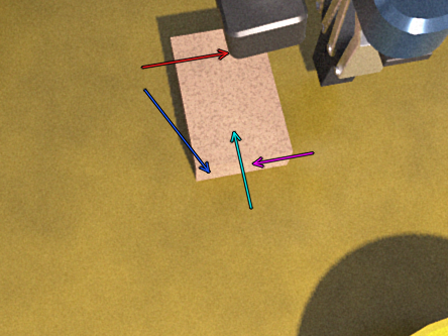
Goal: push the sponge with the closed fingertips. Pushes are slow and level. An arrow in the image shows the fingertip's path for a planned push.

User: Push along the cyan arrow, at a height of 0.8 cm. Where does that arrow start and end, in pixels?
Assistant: From (251, 207) to (234, 132)

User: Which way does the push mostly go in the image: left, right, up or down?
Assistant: up

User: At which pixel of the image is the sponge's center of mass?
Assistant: (228, 100)

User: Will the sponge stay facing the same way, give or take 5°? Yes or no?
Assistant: Yes
